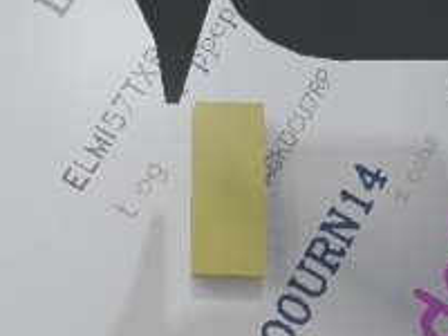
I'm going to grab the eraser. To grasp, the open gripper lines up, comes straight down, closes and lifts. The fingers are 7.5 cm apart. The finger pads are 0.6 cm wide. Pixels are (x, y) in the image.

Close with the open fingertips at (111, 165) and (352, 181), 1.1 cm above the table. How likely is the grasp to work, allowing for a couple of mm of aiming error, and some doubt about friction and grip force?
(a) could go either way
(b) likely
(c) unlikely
a
